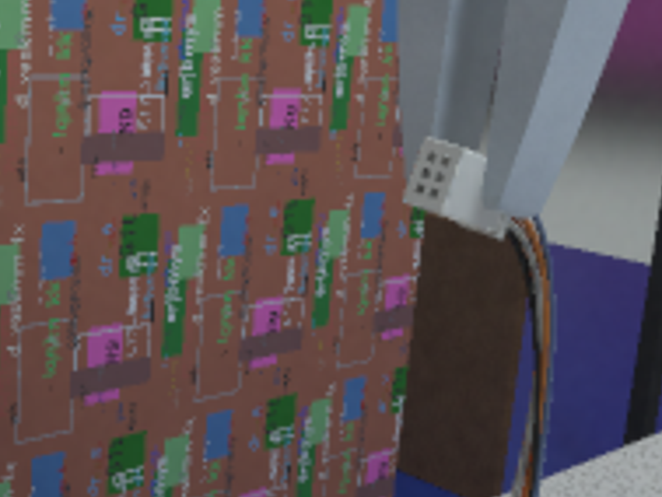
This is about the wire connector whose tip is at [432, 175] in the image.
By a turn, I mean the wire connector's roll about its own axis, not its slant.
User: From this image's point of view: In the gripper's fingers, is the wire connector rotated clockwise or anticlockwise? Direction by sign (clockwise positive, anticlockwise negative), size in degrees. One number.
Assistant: +12
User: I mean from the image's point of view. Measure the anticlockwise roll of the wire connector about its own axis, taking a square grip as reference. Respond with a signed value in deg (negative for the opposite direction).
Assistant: -12
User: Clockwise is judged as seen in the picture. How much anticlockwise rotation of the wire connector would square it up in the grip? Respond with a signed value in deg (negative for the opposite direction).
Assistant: +12
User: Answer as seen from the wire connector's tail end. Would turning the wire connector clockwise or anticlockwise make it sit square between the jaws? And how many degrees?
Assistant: clockwise, 12 degrees
